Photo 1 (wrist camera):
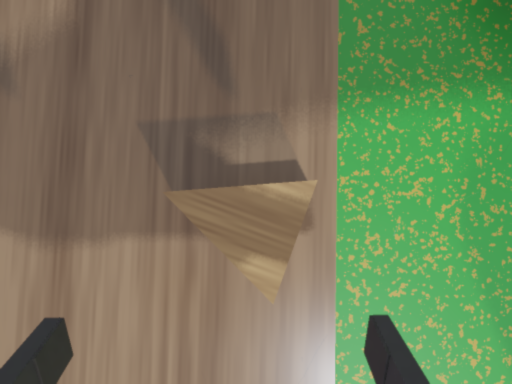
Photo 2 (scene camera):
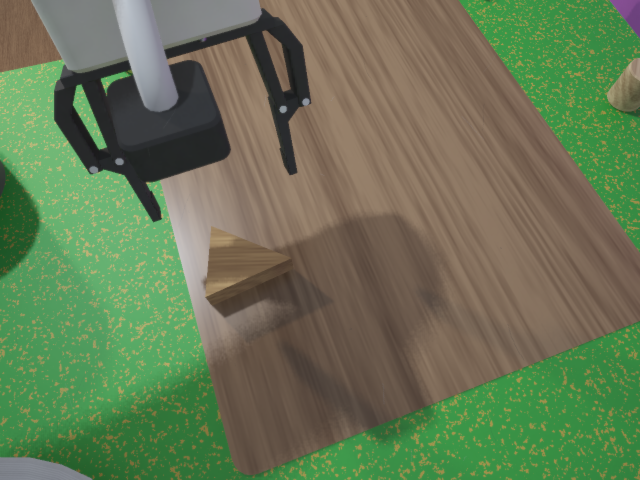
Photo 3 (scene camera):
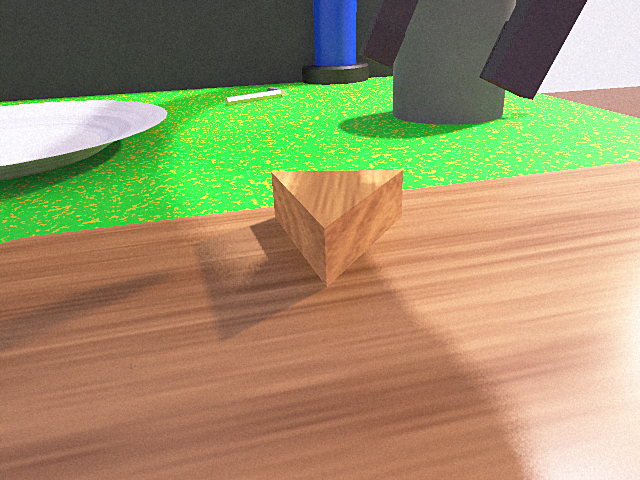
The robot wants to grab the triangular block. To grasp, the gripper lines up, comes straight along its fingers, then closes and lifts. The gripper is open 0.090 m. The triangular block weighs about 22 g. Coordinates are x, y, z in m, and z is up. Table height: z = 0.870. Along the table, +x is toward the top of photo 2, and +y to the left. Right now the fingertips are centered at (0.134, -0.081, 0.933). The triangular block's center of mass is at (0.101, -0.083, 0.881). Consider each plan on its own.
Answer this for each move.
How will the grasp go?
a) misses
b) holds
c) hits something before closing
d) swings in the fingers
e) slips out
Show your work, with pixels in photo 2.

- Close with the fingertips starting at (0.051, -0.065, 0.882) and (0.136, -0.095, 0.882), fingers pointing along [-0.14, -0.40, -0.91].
Open fingertips: (208, 329) and (257, 223)
Their height above the table: 0.012 m
Way in: clear.
The fingers overlap it by 0.014 m from their tips.
Width at the pads: 0.051 m
Once gripped, the pads press on it head-on.
Weight: about 22 g
Center of mass: (238, 265)
The pads can hold that.
Answer: b

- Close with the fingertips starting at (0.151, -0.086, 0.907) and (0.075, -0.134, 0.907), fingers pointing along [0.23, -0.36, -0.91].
Open fingertips: (240, 189) and (303, 285)
Their height above the table: 0.037 m
Way in: clear.
Between the pads: nothing. They close 0.014 m short of it.
Answer: a
